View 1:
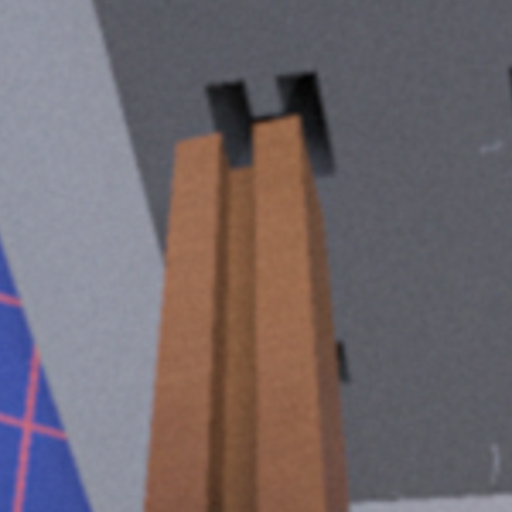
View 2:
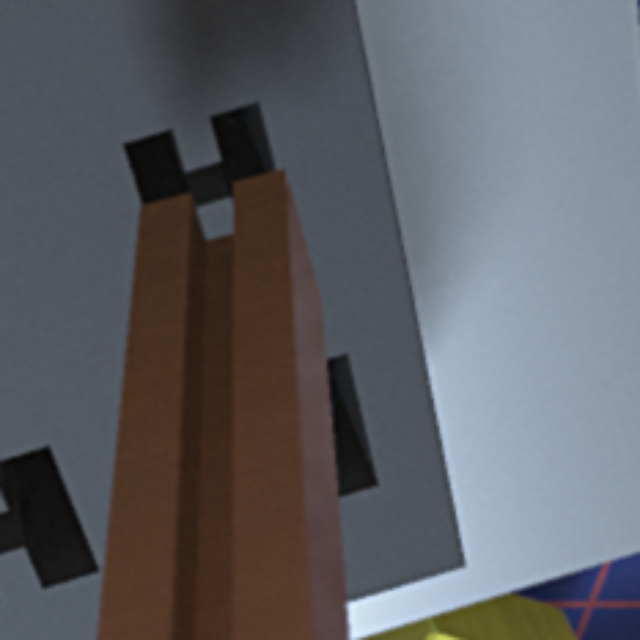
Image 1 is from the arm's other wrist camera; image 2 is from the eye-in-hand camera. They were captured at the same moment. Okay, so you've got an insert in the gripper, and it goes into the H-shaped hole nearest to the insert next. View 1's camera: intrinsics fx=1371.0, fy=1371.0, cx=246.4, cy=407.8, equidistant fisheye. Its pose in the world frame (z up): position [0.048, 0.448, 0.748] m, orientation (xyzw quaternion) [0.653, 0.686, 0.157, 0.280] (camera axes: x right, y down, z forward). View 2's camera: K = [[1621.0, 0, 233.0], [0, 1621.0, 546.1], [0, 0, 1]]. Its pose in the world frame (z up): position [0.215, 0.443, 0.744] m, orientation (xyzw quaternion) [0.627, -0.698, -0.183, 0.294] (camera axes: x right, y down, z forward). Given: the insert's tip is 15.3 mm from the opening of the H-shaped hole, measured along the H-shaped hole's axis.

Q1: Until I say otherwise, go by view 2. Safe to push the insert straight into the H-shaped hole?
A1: Not yet. Swing the insert's rear end 9° right and 5° away from the camera, pivoting on its tip. Then guide it straight in.
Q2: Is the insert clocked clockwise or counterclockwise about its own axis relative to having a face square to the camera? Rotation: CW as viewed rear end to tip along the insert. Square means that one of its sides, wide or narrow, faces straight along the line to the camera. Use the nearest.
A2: Counterclockwise
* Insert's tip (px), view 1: (251, 178)
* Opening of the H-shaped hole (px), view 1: (271, 130)
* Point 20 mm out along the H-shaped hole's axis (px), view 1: (245, 194)
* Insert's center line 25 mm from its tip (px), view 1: (252, 281)
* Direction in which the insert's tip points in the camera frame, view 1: [0.00, -0.61, 0.79]
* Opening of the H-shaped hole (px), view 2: (208, 184)
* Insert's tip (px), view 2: (232, 248)
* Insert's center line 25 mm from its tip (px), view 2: (232, 370)
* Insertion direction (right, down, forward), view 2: [-0.18, -0.62, 0.76]
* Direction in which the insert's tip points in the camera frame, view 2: [0.00, -0.61, 0.79]
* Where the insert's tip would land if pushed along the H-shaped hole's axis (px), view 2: (208, 184)
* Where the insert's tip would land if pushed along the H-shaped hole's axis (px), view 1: (271, 130)
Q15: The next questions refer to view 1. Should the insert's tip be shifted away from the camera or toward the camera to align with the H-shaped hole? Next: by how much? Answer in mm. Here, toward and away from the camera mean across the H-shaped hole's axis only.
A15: 0.0 mm
